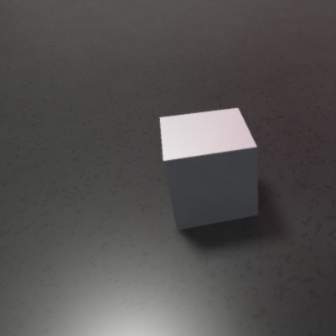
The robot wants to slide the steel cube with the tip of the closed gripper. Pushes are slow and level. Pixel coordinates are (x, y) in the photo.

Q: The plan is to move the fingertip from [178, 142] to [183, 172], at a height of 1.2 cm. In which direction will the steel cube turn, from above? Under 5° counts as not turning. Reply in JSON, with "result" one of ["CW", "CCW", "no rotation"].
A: {"result": "CCW"}
